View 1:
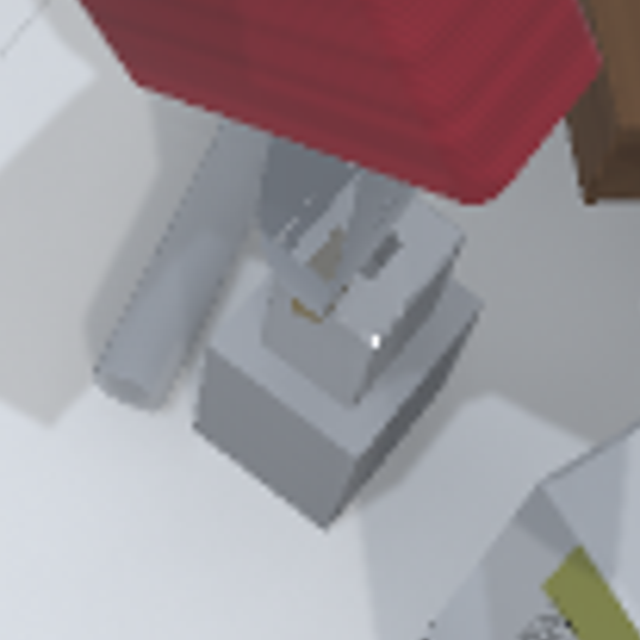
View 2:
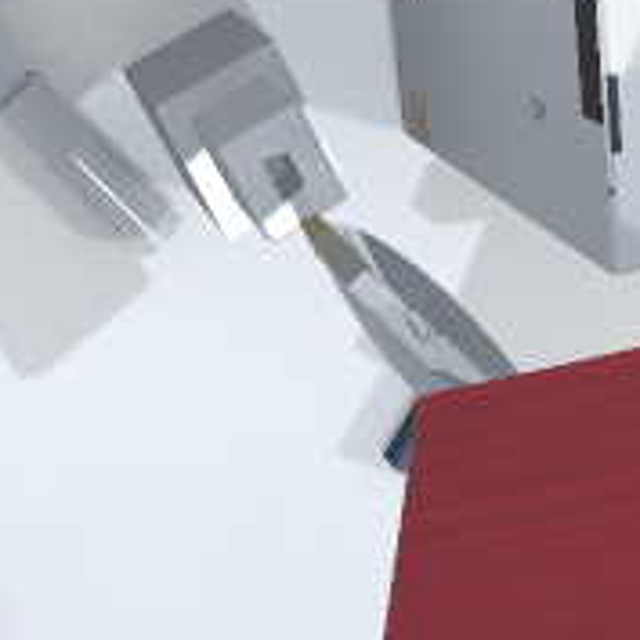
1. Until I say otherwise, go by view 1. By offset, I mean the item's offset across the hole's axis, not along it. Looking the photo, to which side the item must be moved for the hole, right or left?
Right
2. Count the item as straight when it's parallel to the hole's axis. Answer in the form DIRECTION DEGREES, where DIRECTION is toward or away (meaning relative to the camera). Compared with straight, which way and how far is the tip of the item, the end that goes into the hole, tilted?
away 6
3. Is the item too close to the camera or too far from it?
Too close
